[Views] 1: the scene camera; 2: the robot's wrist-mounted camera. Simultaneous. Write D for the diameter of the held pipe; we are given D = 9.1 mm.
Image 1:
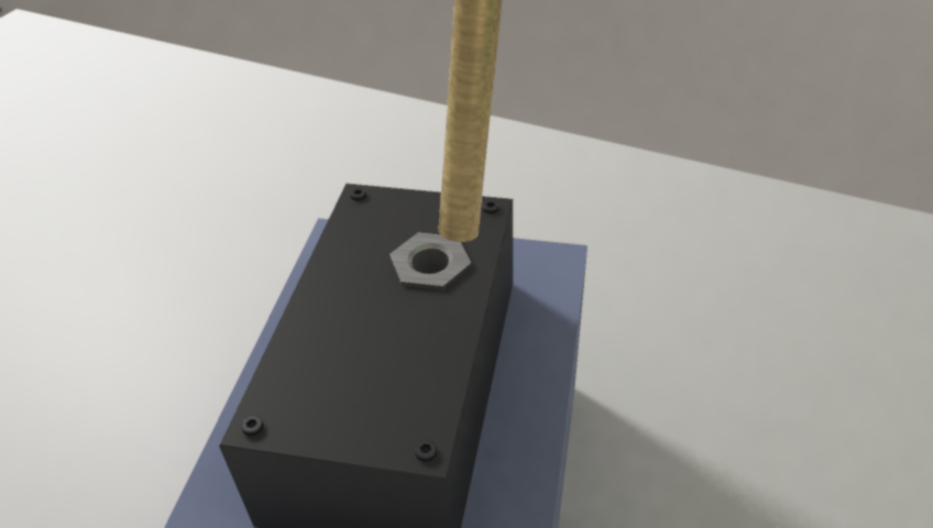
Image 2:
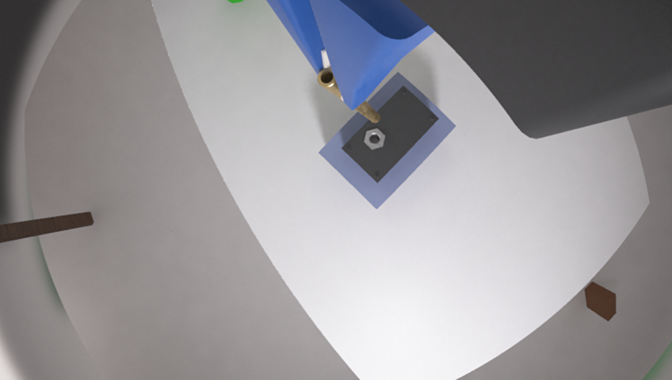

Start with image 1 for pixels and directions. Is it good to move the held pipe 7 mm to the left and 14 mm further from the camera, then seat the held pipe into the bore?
Not yet. Tilt the held pipe's top 7° to the left and 9° nearer to the camera, pivoting on its tip. Then make that move, and slide it straight in.
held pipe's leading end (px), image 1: [458, 231]
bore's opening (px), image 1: [430, 258]
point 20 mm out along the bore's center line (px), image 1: [424, 197]
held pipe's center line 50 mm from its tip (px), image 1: [477, 11]
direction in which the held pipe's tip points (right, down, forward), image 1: [-0.08, 0.83, 0.55]
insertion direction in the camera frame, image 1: [0.03, 0.73, 0.69]
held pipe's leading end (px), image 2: [375, 117]
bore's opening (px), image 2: [374, 138]
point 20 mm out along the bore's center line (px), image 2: [375, 135]
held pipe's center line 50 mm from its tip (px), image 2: [363, 107]
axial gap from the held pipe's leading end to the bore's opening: 21 mm
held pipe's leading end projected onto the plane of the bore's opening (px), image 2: [374, 122]
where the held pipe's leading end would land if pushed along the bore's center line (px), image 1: [462, 295]
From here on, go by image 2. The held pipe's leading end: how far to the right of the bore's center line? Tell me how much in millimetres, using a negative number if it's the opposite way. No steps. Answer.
0
